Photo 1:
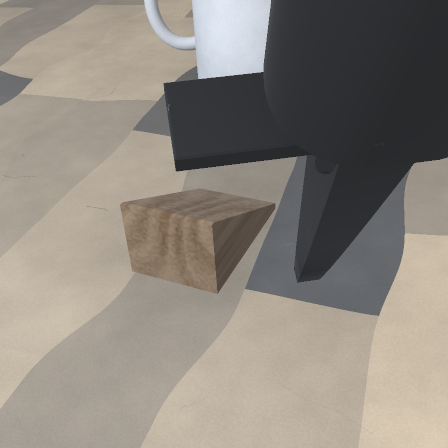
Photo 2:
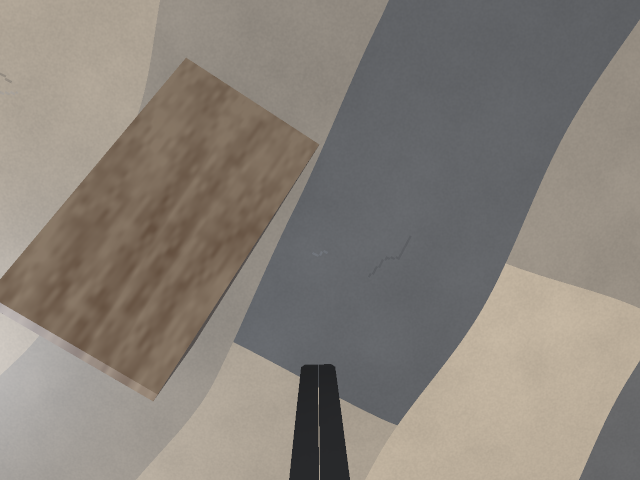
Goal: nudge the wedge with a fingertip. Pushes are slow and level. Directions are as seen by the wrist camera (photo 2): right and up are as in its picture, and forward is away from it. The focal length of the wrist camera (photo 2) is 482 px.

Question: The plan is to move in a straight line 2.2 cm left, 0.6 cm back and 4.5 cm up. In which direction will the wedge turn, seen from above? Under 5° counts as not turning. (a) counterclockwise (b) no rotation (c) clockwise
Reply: a

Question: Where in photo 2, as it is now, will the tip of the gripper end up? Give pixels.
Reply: (240, 212)
